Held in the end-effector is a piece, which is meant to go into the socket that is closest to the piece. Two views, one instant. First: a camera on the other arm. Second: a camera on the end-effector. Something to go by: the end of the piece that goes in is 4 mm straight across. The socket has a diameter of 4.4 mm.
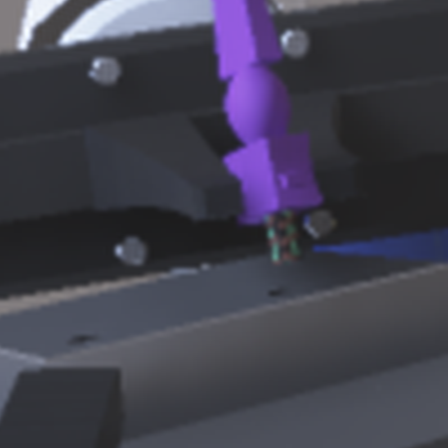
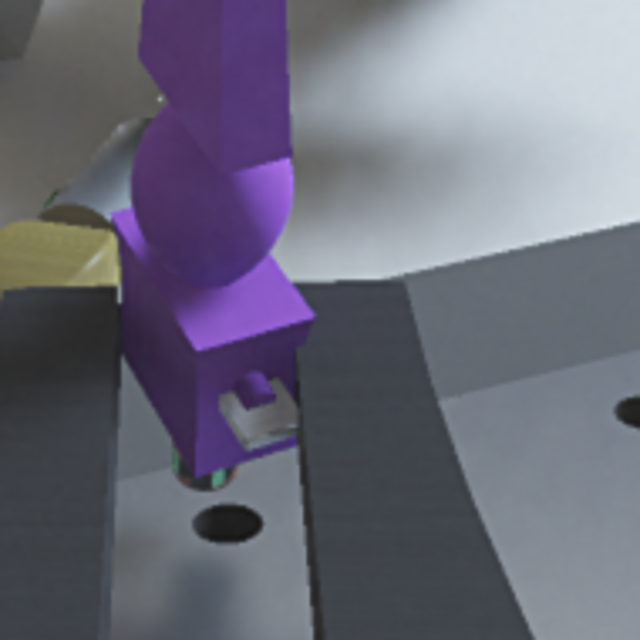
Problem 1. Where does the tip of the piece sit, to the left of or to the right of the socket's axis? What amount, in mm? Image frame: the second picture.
1 mm left

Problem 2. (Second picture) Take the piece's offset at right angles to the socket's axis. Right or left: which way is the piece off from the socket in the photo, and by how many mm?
Left, 1 mm

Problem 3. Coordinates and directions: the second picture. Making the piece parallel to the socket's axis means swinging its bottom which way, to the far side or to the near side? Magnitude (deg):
14° to the near side

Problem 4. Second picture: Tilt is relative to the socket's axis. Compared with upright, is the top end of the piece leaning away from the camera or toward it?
toward

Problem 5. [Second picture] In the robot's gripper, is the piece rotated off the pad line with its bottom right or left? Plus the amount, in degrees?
2° left

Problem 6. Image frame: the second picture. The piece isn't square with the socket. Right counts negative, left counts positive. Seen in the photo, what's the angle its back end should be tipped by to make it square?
2°

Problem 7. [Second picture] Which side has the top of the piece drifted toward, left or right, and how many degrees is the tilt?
Right, 2°

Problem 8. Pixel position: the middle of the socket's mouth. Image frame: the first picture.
(283, 291)

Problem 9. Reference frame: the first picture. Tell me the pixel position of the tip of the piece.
(289, 261)

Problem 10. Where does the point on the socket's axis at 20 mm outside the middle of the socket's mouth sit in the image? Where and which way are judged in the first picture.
(263, 145)

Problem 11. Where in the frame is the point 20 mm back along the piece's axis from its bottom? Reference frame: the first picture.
(260, 117)

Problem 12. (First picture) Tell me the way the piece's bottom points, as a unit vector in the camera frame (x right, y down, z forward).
[0.20, 0.98, -0.02]

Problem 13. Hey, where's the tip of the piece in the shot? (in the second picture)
(205, 468)

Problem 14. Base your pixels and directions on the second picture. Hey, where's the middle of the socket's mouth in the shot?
(227, 523)

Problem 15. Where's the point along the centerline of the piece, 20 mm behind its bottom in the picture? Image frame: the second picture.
(210, 209)

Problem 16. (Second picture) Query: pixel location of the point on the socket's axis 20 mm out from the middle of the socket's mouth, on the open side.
(222, 226)

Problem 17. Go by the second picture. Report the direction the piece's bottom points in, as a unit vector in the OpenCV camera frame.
[-0.02, 0.75, 0.66]

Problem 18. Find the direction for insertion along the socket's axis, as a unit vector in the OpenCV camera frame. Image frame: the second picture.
[0.01, 0.88, 0.47]

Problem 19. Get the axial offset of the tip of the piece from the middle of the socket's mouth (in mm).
4

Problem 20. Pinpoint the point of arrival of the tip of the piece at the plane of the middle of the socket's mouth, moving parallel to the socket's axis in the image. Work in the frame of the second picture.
(206, 523)

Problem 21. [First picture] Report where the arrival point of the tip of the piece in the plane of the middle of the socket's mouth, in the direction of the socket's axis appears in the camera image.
(293, 290)

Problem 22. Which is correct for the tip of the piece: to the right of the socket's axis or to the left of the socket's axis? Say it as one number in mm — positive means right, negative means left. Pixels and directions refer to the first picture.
1

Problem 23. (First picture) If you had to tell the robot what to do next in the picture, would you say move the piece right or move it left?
I'd say move it left.
